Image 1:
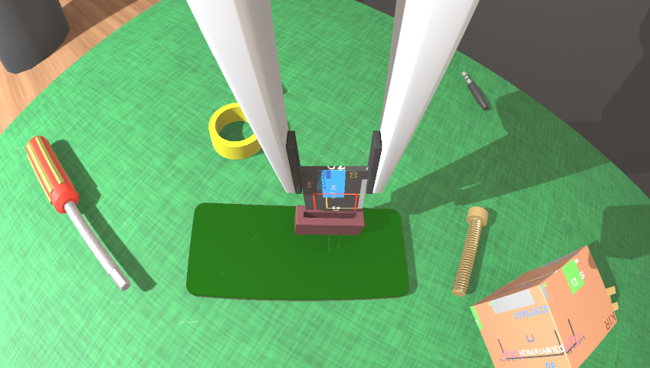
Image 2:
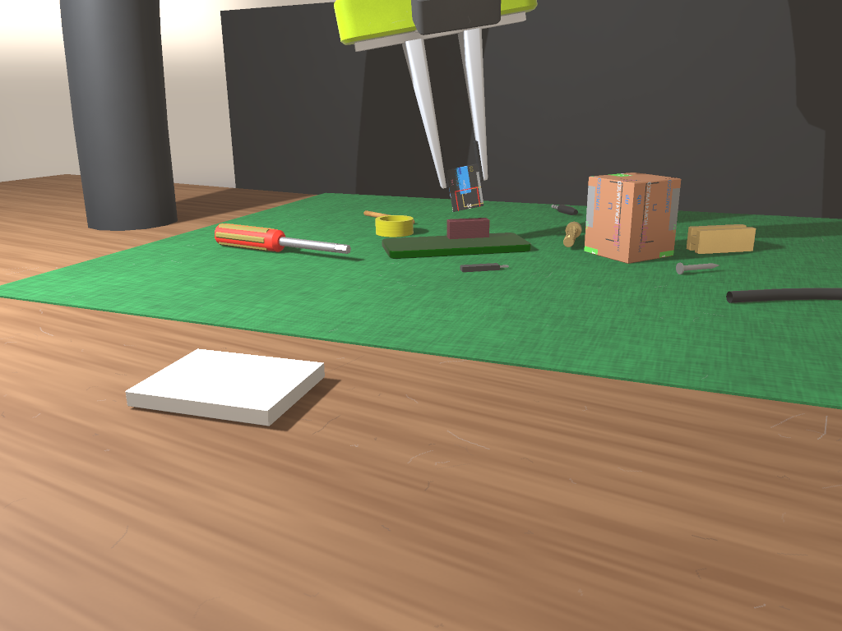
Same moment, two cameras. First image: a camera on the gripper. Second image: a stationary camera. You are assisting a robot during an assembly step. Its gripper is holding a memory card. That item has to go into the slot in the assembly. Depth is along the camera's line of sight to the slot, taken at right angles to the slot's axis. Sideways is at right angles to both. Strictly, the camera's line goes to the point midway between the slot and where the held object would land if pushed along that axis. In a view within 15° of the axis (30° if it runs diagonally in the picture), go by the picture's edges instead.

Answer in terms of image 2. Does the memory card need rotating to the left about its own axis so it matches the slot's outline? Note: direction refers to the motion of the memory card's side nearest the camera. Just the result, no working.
no
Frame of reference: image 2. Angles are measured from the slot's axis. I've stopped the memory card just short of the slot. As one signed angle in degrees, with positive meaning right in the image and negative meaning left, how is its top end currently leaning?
-10°
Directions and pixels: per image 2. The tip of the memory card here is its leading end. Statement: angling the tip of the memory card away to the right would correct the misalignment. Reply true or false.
false
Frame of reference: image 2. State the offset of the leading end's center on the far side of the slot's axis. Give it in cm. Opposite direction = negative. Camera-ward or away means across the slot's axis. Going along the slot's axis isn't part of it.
-0.01
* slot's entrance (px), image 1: [330, 215]
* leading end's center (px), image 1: [333, 208]
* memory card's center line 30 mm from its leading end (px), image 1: [334, 171]
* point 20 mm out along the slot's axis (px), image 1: [338, 196]
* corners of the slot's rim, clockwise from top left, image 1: [303, 211], [357, 212], [357, 218], [303, 217]
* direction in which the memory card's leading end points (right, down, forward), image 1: [0.02, 0.50, 0.87]
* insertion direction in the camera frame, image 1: [-0.14, 0.47, 0.87]
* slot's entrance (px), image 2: [468, 219]
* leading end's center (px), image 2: [468, 208]
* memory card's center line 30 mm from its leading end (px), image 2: [462, 169]
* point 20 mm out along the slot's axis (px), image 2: [468, 193]
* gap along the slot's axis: 0.82 cm
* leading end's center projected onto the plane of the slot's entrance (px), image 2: [468, 219]
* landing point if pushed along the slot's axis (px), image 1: [330, 215]
